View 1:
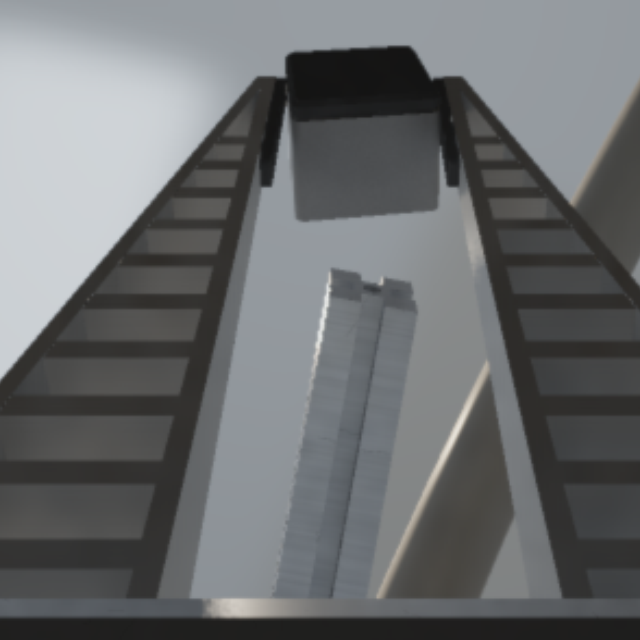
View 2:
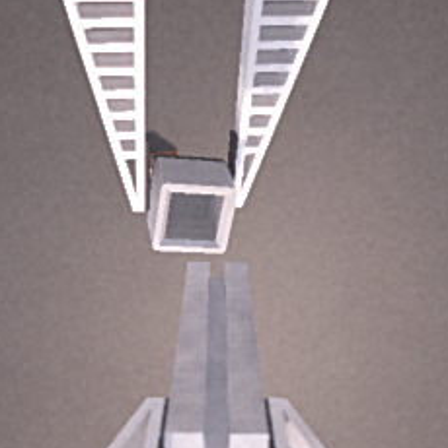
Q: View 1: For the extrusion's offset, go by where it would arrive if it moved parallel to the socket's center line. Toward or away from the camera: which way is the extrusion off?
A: Away from the camera
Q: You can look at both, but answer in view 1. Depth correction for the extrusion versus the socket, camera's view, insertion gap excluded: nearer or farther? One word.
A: nearer
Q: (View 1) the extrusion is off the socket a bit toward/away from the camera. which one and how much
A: away, 8.5 mm
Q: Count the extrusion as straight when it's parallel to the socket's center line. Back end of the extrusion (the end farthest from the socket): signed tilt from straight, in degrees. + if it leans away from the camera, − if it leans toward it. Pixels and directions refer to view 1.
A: -18°
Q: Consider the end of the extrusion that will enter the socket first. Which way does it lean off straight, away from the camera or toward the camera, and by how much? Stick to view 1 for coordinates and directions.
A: Away from the camera, 18°
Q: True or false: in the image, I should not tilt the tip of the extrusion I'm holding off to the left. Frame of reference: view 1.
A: False
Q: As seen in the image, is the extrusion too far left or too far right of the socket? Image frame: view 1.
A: Too far right
